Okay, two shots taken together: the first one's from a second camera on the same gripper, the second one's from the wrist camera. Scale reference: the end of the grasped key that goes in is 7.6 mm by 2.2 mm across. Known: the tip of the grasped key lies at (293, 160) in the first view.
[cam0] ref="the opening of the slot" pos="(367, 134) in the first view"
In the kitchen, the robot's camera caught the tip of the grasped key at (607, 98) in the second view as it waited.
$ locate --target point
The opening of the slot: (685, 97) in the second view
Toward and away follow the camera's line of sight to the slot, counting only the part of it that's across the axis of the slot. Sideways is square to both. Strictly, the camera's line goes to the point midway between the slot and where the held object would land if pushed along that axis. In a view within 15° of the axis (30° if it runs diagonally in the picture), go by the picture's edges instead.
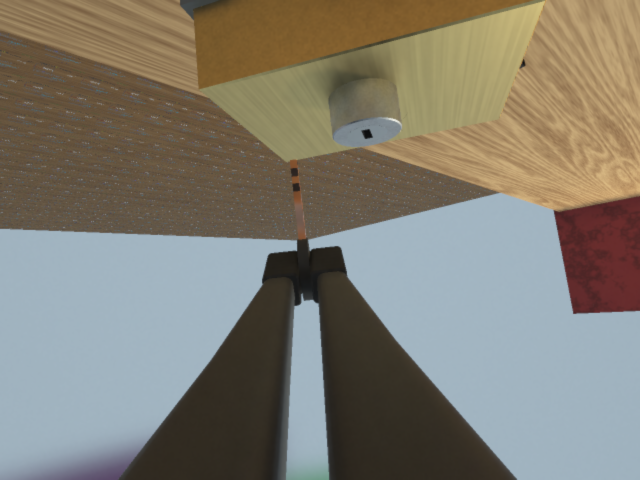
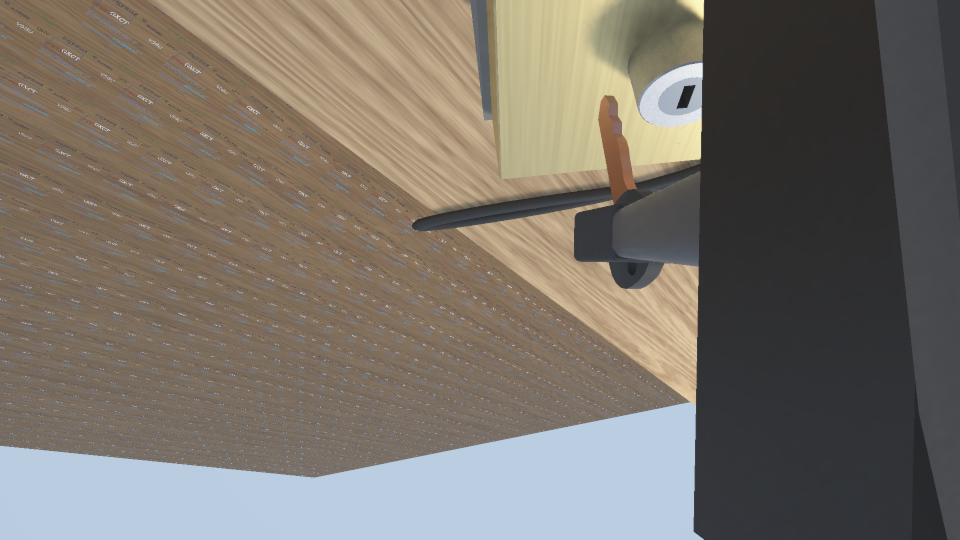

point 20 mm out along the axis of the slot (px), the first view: (374, 191)
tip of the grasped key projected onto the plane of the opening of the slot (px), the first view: (290, 134)
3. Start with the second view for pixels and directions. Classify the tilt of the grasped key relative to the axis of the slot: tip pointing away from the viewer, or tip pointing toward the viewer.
toward
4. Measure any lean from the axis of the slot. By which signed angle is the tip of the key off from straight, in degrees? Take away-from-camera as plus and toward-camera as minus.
-4°
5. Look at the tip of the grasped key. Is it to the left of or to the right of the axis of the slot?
left
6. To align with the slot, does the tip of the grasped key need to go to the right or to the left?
right
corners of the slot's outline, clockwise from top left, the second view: (684, 85), (695, 84), (687, 107), (676, 108)
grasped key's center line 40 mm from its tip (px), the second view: (638, 262)
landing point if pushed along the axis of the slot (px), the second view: (600, 69)
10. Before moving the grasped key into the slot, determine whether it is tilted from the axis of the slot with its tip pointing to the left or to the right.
right
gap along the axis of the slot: 0.009 m
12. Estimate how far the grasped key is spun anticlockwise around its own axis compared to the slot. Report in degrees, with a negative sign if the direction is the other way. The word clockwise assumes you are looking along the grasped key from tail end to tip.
-15
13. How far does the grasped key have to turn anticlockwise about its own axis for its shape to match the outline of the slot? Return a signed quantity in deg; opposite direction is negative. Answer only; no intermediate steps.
15
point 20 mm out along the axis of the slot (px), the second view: (705, 162)
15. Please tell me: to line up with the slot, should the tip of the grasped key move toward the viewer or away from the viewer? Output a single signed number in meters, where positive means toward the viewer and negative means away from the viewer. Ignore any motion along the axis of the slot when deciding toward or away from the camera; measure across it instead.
-0.020
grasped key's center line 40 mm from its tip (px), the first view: (307, 285)
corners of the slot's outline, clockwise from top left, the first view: (361, 130), (369, 128), (373, 137), (365, 139)
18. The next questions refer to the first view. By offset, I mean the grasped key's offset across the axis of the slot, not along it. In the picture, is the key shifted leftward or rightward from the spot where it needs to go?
It's shifted leftward.
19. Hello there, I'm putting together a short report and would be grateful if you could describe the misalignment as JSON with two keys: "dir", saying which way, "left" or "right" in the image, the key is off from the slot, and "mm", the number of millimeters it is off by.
{"dir": "left", "mm": 25}
